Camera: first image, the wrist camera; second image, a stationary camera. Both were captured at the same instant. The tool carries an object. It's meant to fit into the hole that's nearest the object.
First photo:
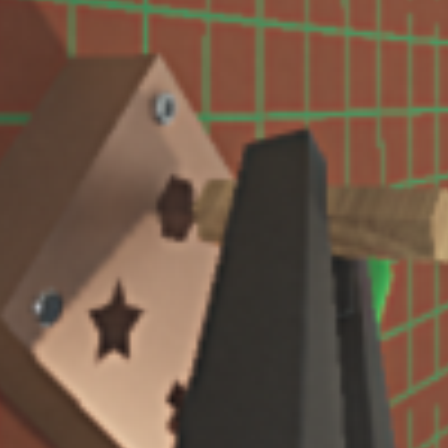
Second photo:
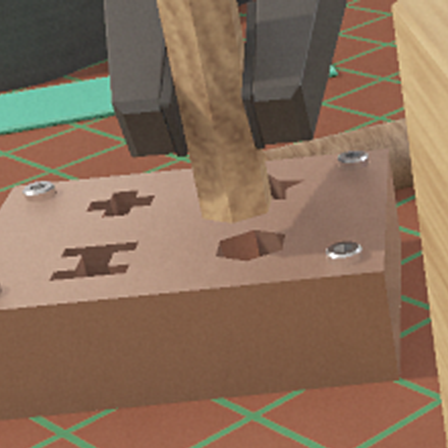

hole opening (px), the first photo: x=177, y=209
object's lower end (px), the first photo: x=213, y=212
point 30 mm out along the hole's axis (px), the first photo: x=361, y=220
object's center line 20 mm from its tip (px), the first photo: x=335, y=220
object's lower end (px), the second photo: x=237, y=208
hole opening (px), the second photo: x=250, y=245
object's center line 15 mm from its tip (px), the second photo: x=217, y=103
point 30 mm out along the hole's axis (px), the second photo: x=208, y=32
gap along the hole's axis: 5.8 mm
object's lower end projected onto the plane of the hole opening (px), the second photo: x=245, y=246
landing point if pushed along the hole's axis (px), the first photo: x=181, y=210
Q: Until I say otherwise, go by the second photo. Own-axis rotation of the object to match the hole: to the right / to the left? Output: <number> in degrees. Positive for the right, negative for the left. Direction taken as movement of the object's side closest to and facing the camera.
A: 1
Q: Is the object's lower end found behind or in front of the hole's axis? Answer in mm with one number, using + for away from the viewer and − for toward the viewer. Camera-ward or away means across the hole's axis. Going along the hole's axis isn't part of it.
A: -0.2
